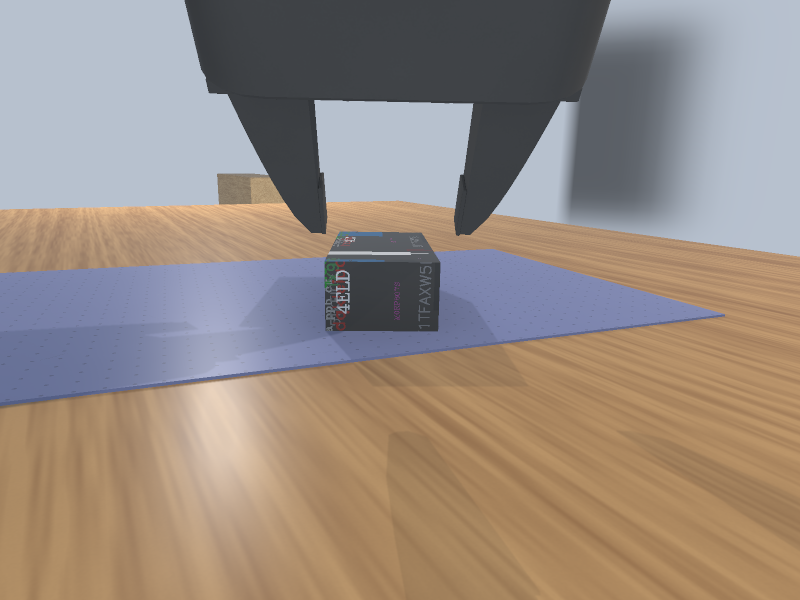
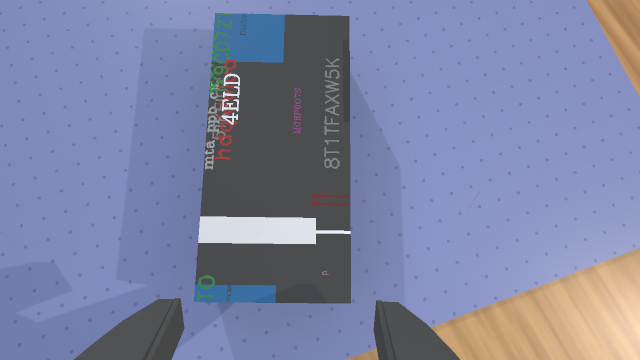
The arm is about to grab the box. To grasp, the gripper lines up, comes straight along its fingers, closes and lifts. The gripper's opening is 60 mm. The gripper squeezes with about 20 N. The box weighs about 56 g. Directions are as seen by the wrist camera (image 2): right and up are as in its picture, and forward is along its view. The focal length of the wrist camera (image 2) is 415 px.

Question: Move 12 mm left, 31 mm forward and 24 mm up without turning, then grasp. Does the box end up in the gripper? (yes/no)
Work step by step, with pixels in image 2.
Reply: Open fingertips: (178, 226) and (333, 228)
Their height above the table: 27 mm
Way in: a finger hits the box at (337, 260).
Answer: no

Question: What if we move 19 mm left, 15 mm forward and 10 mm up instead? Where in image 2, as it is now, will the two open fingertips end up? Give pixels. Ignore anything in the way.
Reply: (142, 270) and (315, 273)

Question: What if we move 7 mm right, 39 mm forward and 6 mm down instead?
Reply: (231, 295) and (378, 297)

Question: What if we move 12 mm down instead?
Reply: (182, 352) and (374, 354)

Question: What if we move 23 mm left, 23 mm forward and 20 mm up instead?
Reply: (140, 237) and (303, 239)

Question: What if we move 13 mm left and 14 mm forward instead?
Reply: (159, 299) and (332, 301)
